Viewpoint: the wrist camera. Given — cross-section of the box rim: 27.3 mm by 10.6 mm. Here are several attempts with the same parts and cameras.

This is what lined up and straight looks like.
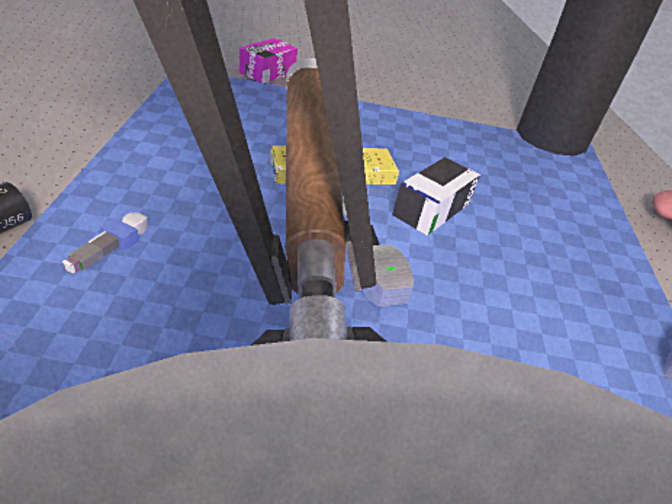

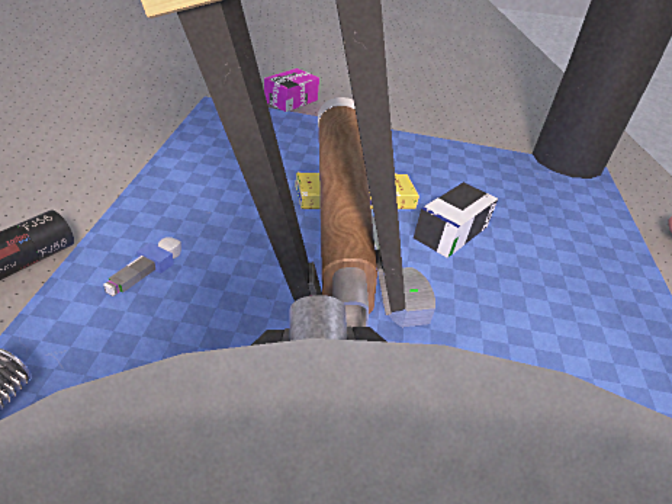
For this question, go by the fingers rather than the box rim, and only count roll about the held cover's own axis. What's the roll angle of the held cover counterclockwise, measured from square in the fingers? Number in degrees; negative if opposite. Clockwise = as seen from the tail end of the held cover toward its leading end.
0
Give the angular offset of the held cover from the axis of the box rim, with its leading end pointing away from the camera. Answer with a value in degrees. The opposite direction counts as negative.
-2
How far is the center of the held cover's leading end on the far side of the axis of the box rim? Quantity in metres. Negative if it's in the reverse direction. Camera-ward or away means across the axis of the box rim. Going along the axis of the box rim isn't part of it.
-0.0132

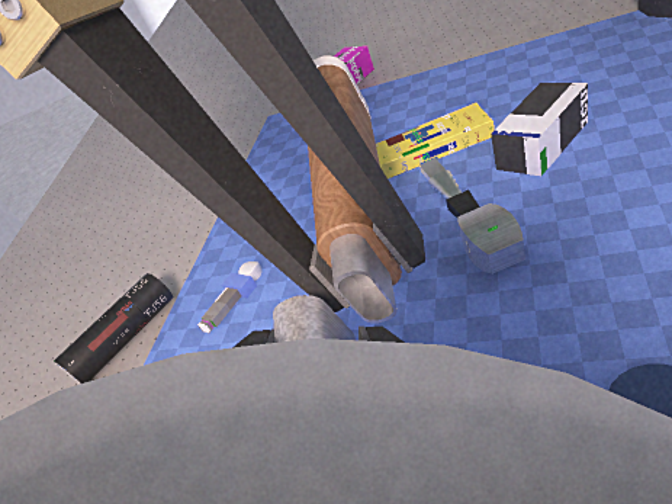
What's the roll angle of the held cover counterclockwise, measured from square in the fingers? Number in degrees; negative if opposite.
27
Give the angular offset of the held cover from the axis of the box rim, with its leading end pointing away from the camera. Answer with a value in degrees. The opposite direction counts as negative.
2
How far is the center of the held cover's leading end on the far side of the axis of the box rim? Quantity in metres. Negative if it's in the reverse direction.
0.0063
